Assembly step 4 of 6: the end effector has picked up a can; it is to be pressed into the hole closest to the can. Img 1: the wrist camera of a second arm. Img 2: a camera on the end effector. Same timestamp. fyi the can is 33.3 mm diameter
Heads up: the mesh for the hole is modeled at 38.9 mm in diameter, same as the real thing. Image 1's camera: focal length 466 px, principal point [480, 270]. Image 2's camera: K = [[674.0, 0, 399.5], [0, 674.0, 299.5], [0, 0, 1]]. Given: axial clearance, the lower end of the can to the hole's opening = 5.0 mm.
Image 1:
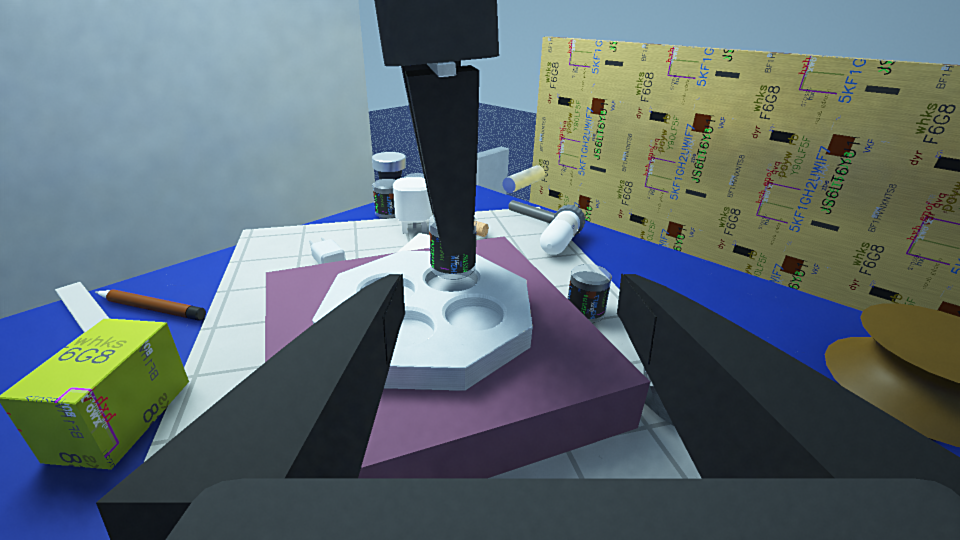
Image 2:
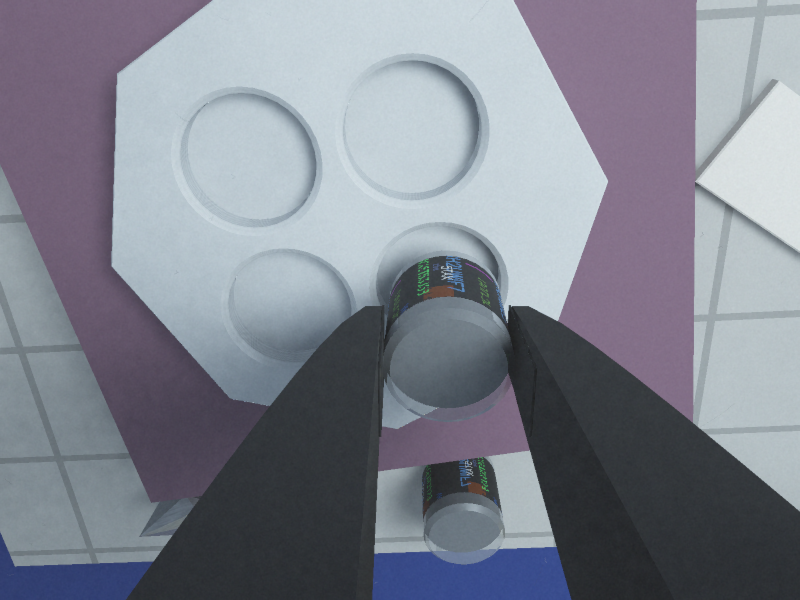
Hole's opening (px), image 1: [451, 276]
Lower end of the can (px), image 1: [453, 269]
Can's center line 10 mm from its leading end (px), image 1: [453, 257]
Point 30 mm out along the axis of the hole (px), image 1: [451, 239]
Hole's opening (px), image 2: [438, 288]
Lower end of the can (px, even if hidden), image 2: [444, 299]
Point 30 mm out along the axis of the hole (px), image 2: [443, 335]
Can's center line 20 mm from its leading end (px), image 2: [446, 330]
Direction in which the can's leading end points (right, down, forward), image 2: [0.04, -0.43, 0.90]
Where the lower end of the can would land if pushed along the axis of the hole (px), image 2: [443, 292]
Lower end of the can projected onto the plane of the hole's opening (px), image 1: [453, 275]
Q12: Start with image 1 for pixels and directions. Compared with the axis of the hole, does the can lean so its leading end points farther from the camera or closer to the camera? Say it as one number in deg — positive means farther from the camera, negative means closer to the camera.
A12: +1.5
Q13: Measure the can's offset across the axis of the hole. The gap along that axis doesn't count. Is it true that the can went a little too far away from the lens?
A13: Yes
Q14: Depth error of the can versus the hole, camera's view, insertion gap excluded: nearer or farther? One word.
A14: farther
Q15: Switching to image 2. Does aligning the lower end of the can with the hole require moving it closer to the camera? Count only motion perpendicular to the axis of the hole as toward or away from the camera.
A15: Yes
